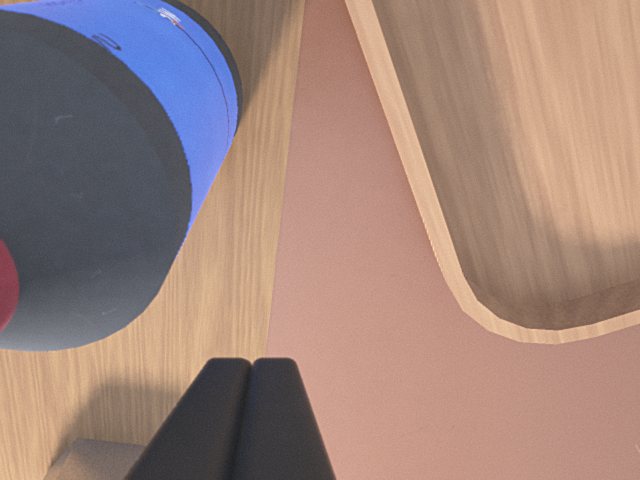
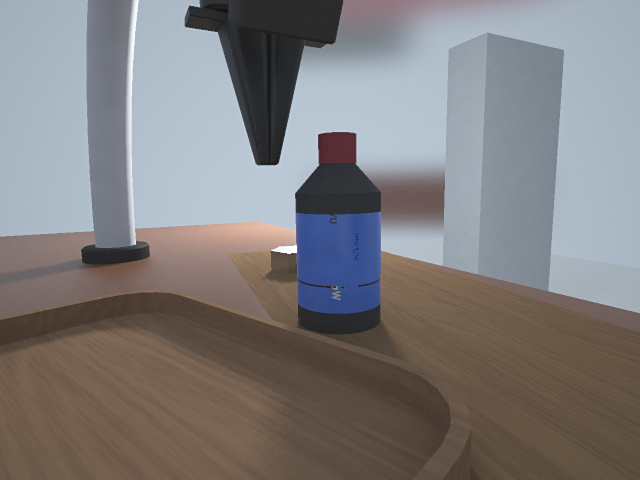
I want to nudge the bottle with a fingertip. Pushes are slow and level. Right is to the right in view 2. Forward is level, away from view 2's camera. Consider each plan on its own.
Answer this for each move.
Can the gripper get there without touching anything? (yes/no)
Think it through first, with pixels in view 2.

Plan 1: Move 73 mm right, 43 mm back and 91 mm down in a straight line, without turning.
Path of the gripper's tip: (267, 165) to (374, 302)
Height above the table: 118 mm to 27 mm
After 27 mm, a finger hits the bottle at (300, 190).
Answer: no

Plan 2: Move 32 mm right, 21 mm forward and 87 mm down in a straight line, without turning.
Path of the gripper's tip: (267, 165) to (313, 275)
Height above the table: 118 mm to 31 mm
After 31 mm, a finger hits the bottle at (296, 193).
Answer: no

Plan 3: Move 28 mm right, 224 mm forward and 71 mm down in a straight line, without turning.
Path of the gripper's tip: (267, 165) to (313, 228)
Height above the table: 118 mm to 47 mm
Nothing is in the way.
Answer: yes

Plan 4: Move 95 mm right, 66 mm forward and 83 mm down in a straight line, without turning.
Path of the gripper's tip: (267, 165) to (382, 258)
Height above the table: 118 mm to 35 mm
After 28 mm, a finger hits the bottle at (305, 185).
Answer: no
